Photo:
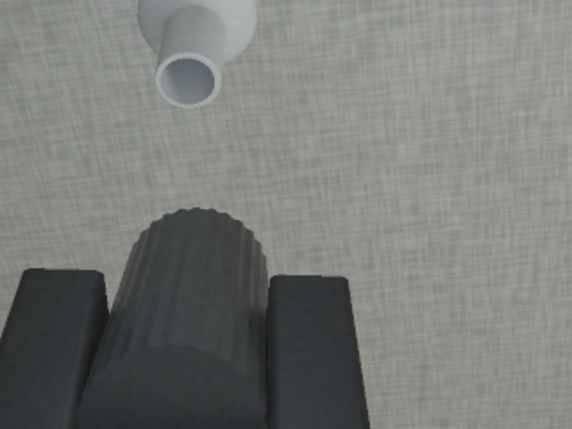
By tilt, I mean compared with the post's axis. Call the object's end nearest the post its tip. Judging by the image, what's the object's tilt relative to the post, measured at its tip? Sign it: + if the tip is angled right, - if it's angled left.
3°
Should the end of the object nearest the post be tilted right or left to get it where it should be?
left
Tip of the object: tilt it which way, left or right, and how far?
3° to the left
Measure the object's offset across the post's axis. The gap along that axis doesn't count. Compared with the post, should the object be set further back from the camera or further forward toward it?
Further back
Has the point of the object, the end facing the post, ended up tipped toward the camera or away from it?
Away from it
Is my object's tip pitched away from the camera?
Yes.
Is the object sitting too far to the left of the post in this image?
No
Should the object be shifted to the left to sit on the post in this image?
Yes
